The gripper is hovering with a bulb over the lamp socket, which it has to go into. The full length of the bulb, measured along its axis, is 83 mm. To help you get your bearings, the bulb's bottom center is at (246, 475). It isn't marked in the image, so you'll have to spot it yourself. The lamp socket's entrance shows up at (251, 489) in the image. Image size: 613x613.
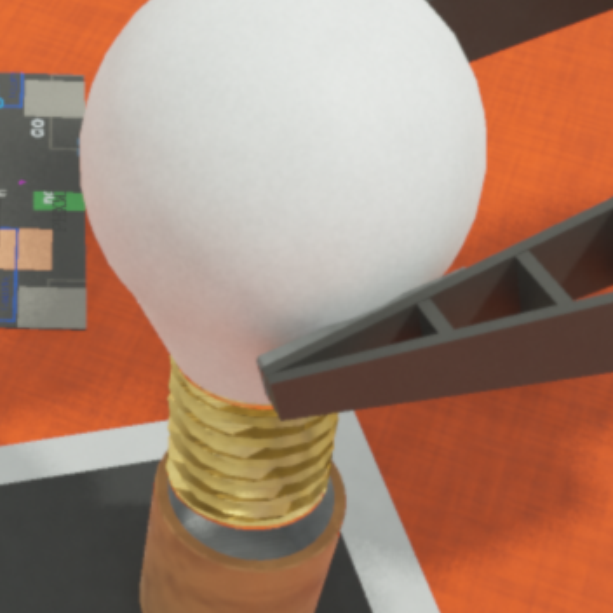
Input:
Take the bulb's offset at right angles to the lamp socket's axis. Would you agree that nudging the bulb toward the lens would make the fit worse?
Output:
Yes
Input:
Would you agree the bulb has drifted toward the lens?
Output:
Yes
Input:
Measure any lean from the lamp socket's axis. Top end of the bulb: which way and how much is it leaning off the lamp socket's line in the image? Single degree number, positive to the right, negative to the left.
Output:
-5°
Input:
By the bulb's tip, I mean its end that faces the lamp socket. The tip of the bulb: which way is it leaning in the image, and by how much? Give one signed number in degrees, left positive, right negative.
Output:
-5°
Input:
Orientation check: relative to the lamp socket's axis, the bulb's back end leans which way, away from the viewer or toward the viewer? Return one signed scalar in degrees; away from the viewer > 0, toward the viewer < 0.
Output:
10
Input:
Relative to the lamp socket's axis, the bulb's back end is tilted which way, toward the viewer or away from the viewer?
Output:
away
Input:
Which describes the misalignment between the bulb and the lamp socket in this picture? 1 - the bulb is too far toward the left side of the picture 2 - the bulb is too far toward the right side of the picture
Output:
1
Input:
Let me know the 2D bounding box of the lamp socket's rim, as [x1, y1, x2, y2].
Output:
[168, 423, 334, 560]
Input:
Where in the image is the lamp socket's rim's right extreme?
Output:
(333, 508)
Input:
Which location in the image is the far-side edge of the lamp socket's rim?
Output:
(265, 426)
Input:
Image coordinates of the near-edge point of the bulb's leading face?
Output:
(233, 527)
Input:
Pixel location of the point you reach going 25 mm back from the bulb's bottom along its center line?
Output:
(259, 350)
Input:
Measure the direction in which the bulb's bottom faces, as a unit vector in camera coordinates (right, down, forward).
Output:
[0.00, 0.74, 0.67]
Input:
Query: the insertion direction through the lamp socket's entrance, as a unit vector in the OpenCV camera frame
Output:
[-0.05, 0.61, 0.79]
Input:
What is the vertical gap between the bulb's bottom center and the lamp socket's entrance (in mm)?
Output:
5.9
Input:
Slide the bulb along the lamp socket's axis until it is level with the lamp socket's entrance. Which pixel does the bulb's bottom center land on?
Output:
(242, 497)
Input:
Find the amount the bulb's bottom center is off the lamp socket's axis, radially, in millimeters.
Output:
2.2
